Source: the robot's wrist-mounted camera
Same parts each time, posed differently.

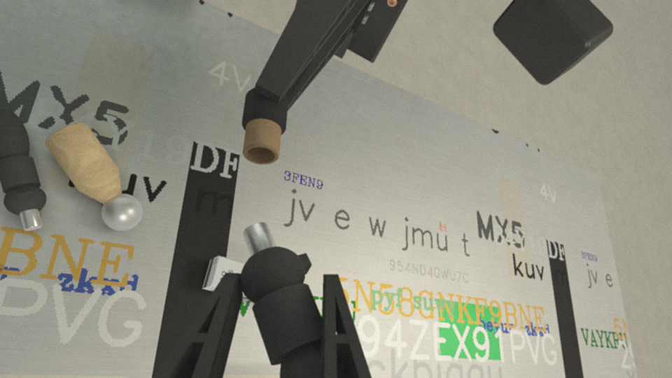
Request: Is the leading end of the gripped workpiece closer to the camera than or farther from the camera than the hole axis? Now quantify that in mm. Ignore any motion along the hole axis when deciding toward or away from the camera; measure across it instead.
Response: Farther, 2.0 mm

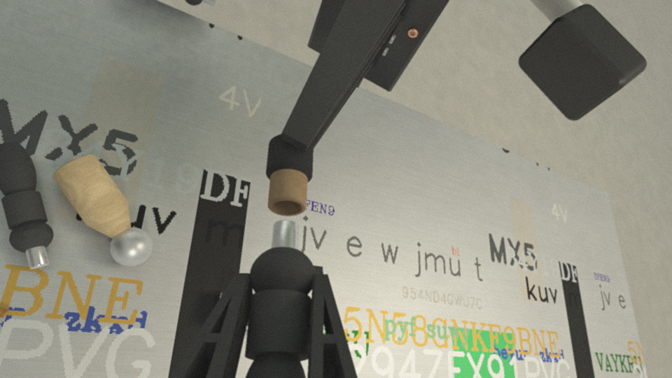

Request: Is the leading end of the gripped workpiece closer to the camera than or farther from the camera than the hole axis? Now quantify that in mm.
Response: Farther, 1.9 mm

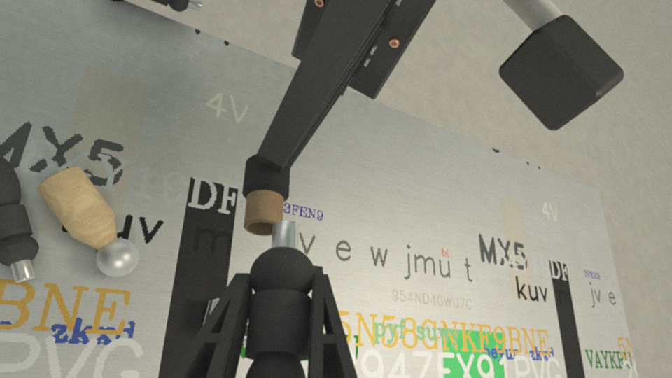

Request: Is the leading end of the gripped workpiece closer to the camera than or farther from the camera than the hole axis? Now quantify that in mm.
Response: Closer, 3.3 mm

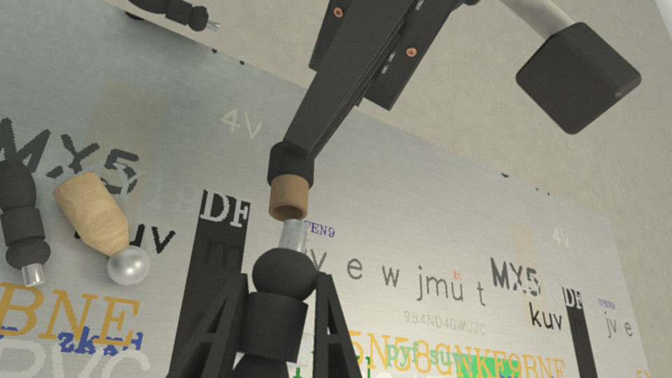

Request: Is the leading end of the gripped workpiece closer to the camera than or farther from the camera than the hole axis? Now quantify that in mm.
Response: Closer, 0.4 mm

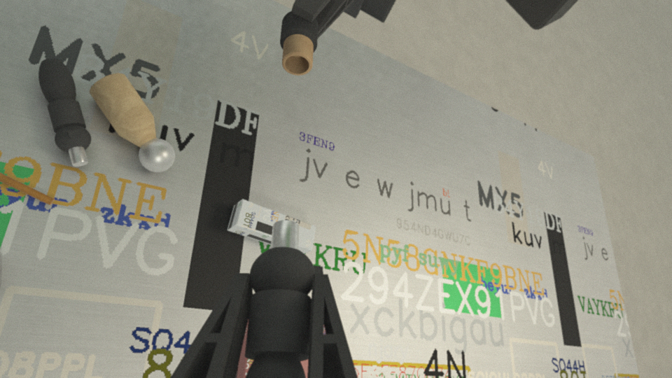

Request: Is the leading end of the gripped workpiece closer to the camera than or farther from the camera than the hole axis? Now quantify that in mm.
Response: 0.0 mm

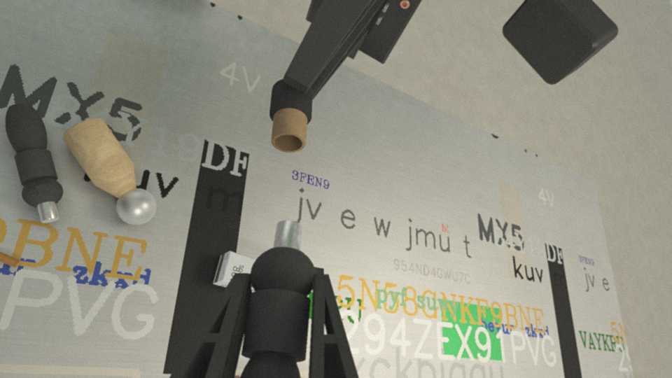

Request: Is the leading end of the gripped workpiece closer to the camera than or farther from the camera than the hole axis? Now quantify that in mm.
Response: Farther, 0.8 mm

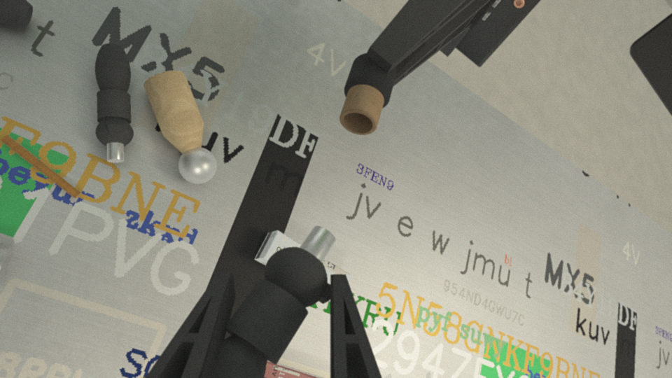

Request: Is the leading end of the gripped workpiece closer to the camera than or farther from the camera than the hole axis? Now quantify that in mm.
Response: Farther, 16.0 mm

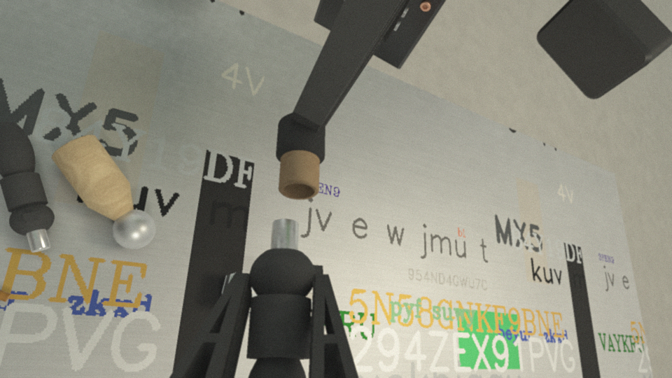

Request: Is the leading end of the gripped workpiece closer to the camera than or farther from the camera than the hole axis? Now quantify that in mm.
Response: Farther, 7.7 mm
